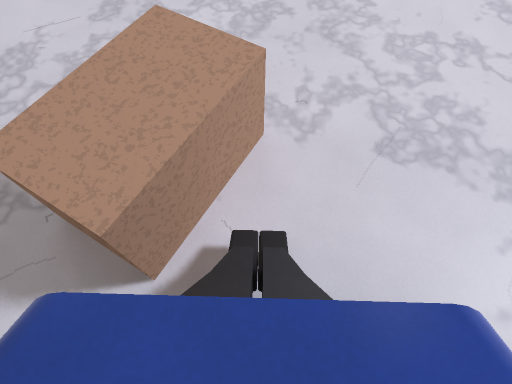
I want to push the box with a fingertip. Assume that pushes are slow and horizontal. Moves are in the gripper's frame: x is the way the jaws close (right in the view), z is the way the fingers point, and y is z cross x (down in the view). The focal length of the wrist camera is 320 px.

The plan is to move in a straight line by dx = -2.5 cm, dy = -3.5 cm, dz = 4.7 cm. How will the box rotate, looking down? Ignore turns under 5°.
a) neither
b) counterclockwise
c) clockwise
b
